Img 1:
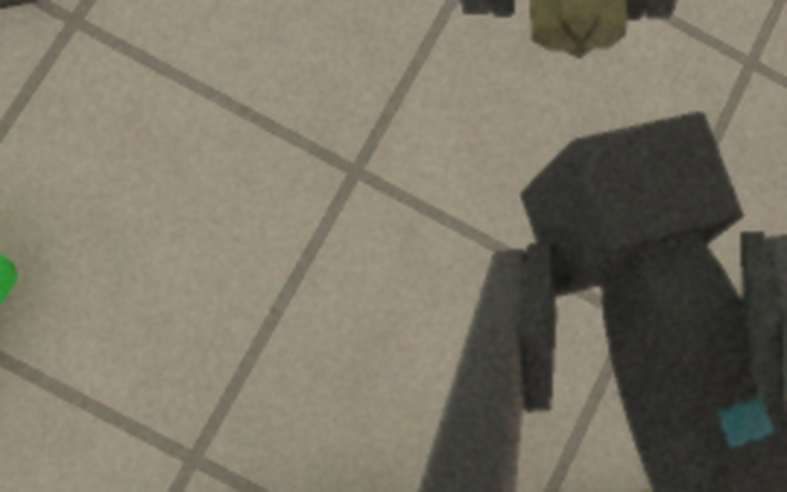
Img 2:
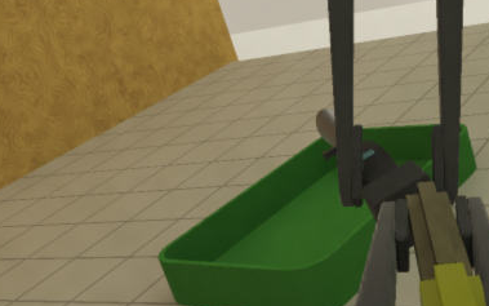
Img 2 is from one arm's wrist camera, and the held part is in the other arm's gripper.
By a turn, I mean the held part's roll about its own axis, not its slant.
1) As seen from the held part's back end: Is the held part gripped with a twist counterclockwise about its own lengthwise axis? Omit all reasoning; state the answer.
No
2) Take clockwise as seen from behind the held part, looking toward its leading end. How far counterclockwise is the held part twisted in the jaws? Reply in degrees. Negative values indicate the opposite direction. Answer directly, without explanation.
-25
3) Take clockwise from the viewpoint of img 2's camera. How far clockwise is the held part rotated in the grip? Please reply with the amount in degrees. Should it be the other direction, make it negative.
-25
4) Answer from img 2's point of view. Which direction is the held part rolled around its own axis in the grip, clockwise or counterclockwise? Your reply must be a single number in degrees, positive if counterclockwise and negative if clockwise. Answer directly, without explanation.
25
